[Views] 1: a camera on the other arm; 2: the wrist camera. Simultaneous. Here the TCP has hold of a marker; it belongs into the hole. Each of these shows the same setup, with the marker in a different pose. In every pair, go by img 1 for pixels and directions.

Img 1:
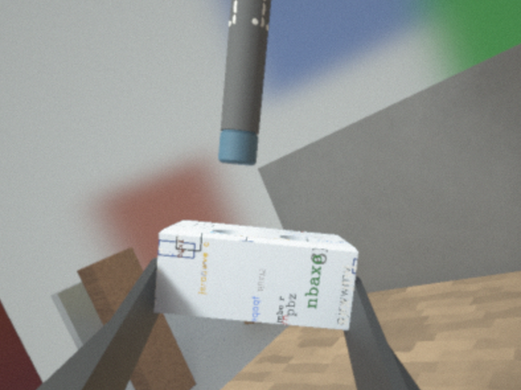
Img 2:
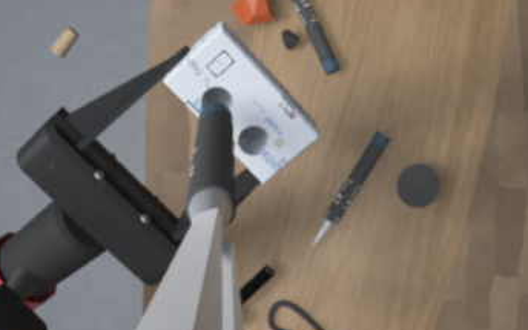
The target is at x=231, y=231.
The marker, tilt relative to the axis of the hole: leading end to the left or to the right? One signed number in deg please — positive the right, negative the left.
0
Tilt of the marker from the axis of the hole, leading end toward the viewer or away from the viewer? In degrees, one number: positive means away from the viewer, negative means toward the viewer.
0
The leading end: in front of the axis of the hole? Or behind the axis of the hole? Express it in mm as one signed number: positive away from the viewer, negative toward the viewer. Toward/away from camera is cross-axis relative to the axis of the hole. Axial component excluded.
-0.1
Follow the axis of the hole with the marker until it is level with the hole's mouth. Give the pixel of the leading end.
x=231, y=231

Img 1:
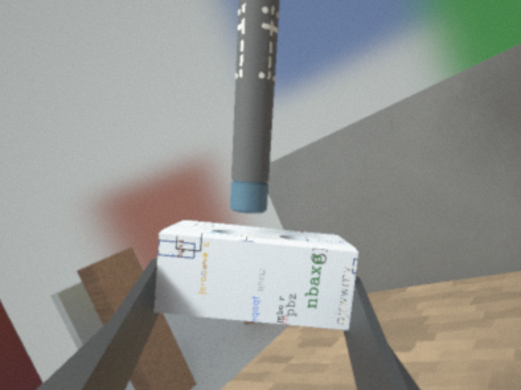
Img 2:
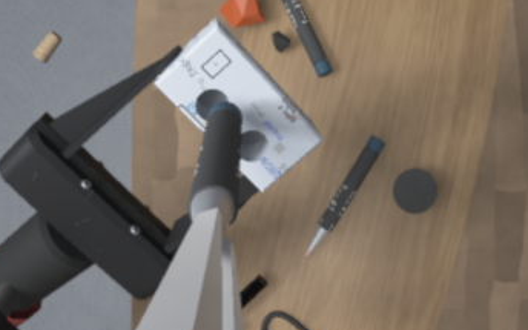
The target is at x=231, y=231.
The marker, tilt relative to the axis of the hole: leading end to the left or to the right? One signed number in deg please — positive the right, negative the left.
2
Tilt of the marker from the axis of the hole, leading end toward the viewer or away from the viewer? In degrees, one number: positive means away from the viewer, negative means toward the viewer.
4
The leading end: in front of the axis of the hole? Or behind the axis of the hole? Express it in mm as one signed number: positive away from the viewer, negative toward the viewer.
1.6
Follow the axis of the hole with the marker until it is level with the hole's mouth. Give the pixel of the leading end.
x=246, y=232

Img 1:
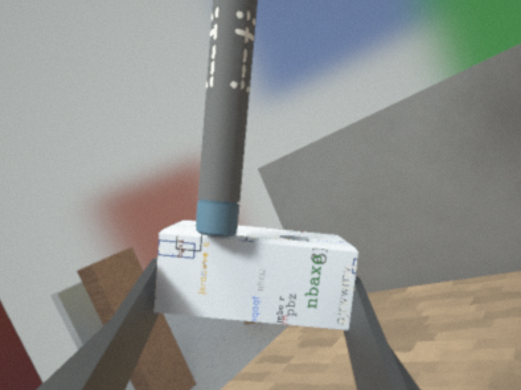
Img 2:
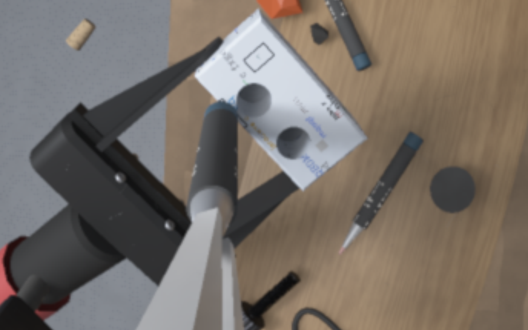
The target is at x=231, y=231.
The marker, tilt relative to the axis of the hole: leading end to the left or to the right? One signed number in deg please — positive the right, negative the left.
0
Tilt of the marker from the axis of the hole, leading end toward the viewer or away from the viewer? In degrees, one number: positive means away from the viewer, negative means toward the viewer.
0
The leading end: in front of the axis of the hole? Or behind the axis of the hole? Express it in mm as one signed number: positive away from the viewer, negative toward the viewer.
-13.6
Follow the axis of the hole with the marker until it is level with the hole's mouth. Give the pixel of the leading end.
x=216, y=235

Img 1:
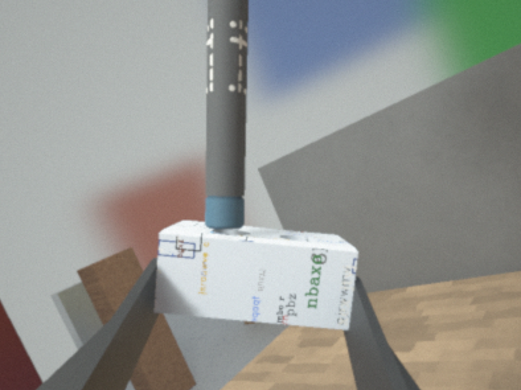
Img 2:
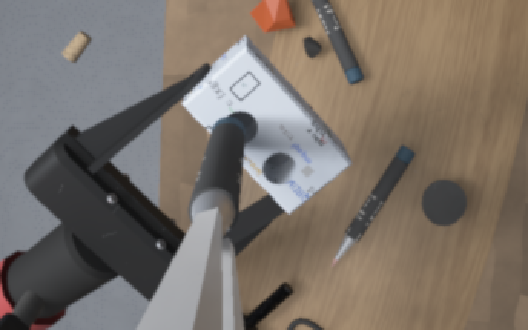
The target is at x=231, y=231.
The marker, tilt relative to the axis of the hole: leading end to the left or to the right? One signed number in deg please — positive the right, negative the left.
4
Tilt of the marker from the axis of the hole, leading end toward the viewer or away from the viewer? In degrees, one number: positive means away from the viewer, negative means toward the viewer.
-2
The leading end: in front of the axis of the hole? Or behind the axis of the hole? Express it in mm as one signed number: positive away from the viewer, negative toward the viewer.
-4.2
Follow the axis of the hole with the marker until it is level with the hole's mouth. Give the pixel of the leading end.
x=224, y=232

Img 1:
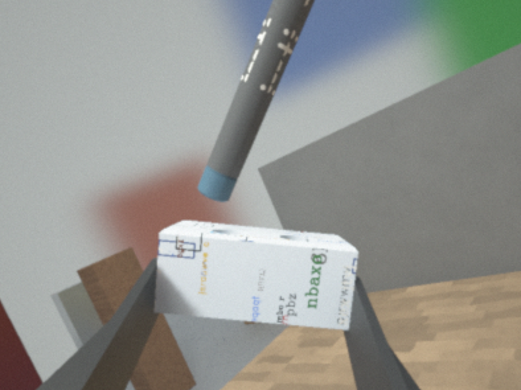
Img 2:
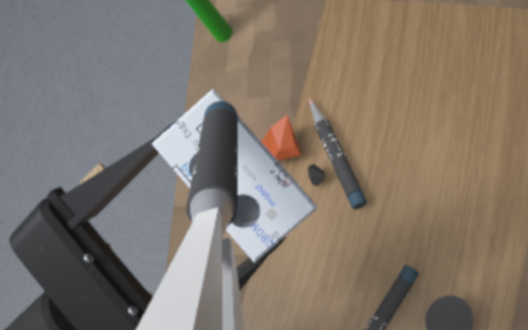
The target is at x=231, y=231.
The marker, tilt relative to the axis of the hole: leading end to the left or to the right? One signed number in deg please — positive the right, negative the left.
-17
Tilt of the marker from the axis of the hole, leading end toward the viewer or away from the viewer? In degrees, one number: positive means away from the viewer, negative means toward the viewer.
13
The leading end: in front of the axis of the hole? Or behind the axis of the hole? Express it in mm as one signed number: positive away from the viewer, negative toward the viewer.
20.1
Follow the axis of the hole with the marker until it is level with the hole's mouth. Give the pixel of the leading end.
x=210, y=223

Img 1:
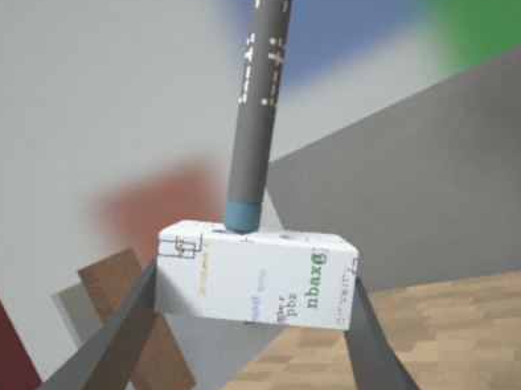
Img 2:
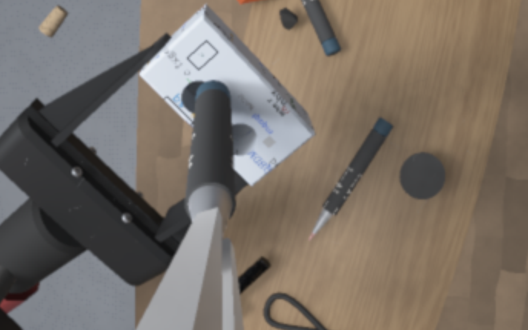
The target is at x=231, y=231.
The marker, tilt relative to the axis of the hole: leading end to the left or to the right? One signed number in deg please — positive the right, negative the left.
-3
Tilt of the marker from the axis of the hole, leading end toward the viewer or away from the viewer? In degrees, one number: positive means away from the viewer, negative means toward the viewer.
1
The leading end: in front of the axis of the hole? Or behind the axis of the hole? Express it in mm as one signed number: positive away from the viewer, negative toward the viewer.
4.7
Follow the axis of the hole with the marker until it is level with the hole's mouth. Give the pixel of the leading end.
x=240, y=231
